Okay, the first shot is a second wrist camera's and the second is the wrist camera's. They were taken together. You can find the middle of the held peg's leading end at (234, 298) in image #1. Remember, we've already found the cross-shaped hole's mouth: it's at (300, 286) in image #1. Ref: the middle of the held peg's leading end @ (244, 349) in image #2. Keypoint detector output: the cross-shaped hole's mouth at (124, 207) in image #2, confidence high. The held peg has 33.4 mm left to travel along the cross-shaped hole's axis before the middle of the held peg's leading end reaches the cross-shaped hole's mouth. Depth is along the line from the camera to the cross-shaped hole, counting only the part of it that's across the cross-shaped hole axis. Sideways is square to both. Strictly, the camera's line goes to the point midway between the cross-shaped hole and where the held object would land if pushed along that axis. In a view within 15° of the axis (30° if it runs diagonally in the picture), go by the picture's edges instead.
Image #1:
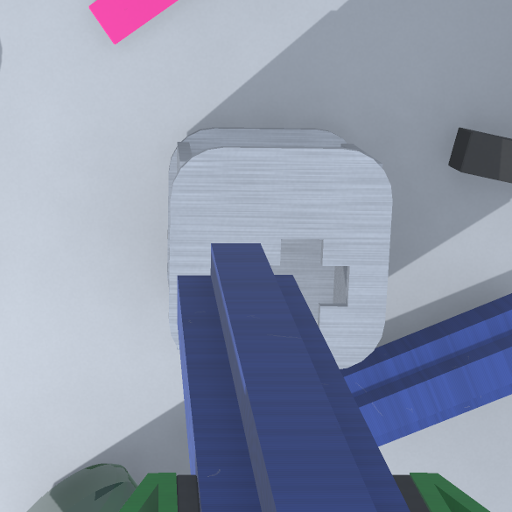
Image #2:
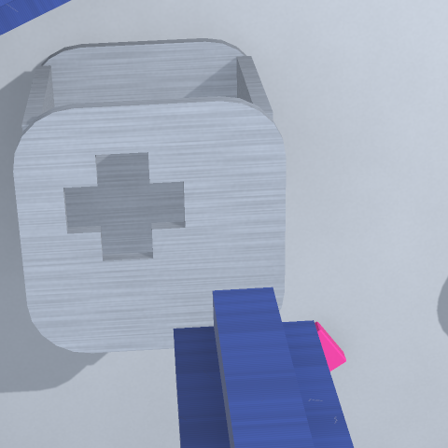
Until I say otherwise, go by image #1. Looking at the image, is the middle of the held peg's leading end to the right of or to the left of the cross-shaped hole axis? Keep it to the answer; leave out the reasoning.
Left
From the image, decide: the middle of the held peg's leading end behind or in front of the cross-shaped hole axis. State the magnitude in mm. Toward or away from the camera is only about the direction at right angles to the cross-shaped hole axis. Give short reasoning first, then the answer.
Image #1: tip at (234, 298), cross-shaped hole at (300, 286)
Image #2: tip at (244, 349), cross-shaped hole at (124, 207)
Let g be the gap along the axis, d the offset away from image #1's camera, and s the offset to the right in image #1
s ≈ -13.0 mm
In image #1 it looks -3.3 mm out along the axis: 0.32 g + 0.94 d + 0.09 s = -3.3
In image #2 it looks 21.4 mm out along the axis: 0.46 g - 0.8 d + 0.38 s = 21.4
Solving: g = 33.5 mm, d = -13.7 mm
So: 13.7 mm in front
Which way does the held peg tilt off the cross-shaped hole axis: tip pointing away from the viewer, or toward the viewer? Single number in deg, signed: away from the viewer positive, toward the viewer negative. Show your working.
Tip at (234, 298)
50 mm back along its center line: (270, 429)
If it were straight, that would be at (266, 416)
The difference has a component of 13.2 px away from the viewer
At about 7.25 px/mm, that's 13.2 / 7.25 = 1.8 mm
Its rear end leans asin(1.8 / 50) = 2° that way, so its tip points toward the viewer
So: -2
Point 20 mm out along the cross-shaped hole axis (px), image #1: (315, 315)
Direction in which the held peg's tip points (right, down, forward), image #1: [-0.01, -0.23, 0.97]
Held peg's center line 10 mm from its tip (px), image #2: (251, 390)
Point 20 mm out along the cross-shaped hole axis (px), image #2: (125, 266)
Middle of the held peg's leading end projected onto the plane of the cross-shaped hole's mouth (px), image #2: (222, 240)
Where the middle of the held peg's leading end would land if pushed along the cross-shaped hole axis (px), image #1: (222, 251)
